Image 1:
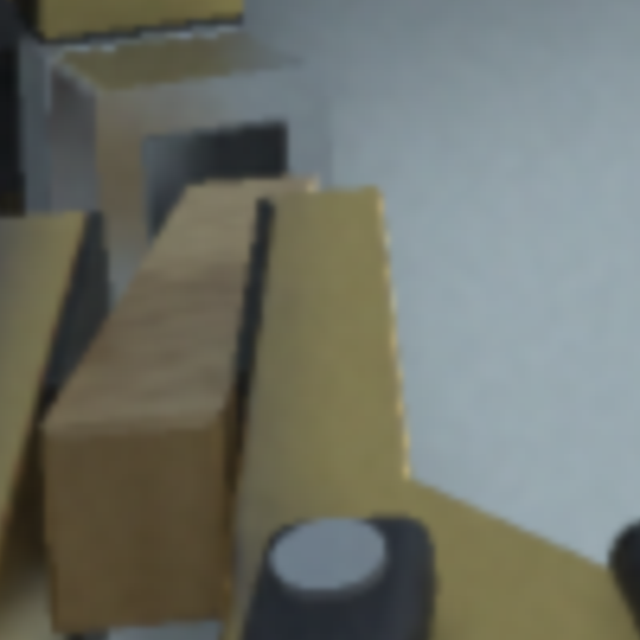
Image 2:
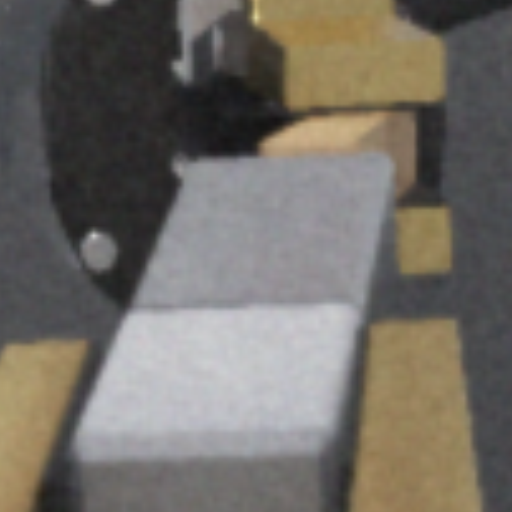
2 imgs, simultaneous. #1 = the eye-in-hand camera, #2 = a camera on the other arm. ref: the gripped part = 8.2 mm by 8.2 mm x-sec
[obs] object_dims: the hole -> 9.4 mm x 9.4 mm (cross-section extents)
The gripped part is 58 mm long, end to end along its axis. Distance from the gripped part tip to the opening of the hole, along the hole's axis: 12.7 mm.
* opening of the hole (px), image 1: (218, 208)
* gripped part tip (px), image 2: (309, 193)
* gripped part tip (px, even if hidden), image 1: (257, 248)
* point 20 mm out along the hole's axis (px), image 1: (281, 260)
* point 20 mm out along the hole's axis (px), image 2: (324, 157)
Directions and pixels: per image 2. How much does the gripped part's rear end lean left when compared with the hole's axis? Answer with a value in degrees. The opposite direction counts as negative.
-6
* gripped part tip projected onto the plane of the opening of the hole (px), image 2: (289, 262)
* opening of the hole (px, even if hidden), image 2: (295, 261)
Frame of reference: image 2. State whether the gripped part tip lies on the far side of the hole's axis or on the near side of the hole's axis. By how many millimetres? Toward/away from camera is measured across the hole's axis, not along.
0 mm
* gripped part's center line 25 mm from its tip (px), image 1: (215, 343)
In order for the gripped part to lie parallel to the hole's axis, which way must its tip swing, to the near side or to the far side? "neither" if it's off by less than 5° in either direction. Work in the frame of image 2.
far side
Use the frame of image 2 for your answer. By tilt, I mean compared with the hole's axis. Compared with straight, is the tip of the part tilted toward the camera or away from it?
The tip is tilted 17° toward the camera.
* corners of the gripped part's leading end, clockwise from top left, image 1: (198, 191), (308, 181), (317, 306), (205, 315)
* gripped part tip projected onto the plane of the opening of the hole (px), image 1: (219, 216)
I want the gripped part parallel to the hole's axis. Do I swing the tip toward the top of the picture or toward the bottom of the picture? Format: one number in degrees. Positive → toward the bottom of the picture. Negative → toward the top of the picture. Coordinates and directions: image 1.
2
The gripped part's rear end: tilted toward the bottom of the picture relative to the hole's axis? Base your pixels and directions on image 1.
yes
